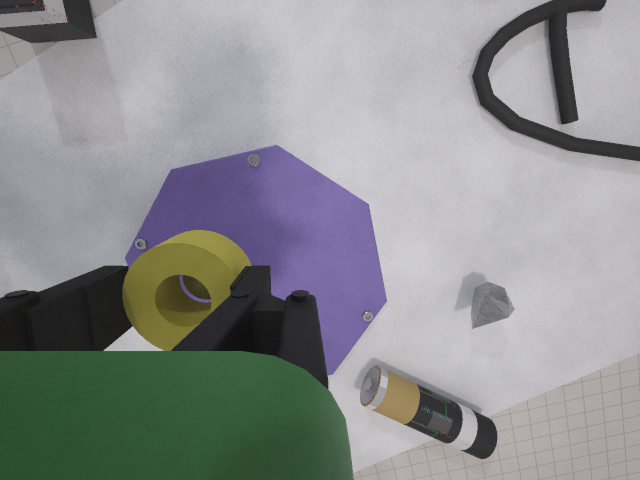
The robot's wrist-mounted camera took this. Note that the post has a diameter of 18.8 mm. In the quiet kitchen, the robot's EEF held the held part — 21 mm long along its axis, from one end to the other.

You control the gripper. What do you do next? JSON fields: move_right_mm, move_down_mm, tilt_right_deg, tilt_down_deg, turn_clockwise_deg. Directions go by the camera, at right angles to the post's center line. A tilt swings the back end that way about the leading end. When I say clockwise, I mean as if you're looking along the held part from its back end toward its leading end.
{"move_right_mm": 0.2, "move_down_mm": 0.0, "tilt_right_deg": 0, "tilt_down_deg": 0, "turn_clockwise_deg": 0}
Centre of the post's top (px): [205, 278]
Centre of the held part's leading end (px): [203, 280]
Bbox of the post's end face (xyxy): [182, 257, 228, 299]
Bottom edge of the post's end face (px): [207, 299]
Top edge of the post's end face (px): [203, 257]
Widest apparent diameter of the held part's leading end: 105 px
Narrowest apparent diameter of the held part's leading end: 94 px
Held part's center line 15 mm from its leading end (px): [189, 294]
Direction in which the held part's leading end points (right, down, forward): [0.00, -0.23, 0.97]
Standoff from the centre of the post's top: 1.5 mm
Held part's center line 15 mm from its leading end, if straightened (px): [189, 294]
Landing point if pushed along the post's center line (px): [204, 278]
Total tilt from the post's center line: 0 degrees
